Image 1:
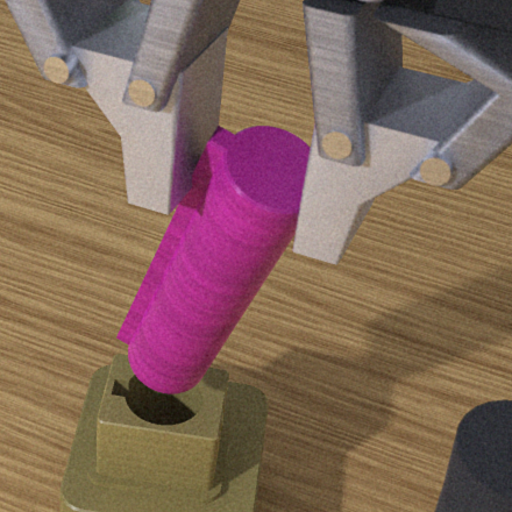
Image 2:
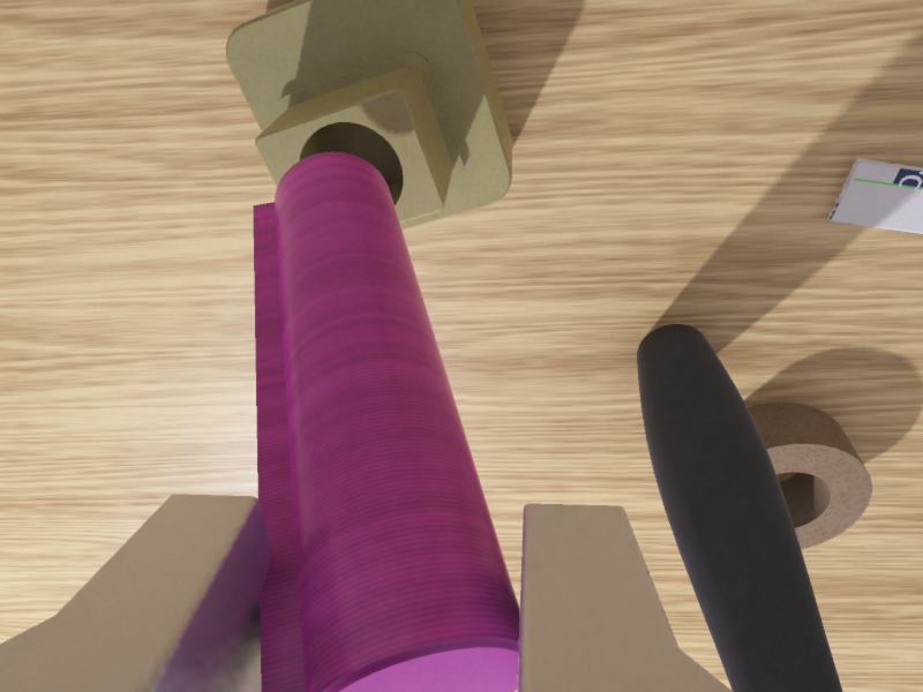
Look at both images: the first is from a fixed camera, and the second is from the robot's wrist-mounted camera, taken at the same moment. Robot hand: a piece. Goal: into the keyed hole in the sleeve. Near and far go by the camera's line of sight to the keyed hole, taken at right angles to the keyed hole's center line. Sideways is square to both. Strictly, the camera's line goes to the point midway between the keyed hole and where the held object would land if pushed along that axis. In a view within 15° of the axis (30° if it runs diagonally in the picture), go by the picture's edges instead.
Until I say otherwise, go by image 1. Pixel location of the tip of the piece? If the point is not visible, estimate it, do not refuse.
[167, 357]
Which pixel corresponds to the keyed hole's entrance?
[164, 394]
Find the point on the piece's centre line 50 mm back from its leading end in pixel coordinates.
[234, 239]
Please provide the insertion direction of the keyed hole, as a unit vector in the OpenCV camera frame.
[-0.06, 0.71, 0.70]
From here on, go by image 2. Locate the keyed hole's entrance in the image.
[351, 175]
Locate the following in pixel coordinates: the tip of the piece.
[333, 203]
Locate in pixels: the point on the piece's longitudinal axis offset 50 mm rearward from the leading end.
[381, 458]
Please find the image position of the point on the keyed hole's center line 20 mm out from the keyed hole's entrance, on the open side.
[322, 224]
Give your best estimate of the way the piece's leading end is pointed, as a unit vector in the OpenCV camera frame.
[-0.25, -0.67, 0.70]
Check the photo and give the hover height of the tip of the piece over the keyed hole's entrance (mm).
12.3 mm
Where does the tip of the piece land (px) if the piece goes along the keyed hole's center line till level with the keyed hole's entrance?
[350, 175]
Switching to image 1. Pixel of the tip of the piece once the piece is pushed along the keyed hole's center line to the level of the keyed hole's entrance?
[164, 394]
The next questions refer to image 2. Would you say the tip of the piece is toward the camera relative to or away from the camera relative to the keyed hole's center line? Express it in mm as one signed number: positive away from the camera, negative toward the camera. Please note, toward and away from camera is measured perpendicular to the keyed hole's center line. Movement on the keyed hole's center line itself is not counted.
0.1
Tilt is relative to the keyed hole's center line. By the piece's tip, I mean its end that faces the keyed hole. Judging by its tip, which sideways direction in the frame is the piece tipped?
Left
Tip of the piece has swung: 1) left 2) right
1
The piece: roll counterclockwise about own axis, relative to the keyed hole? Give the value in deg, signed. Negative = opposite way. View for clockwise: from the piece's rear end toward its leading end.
-14.8
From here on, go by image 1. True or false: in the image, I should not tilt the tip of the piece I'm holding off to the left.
True
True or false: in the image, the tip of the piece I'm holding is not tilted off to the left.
False
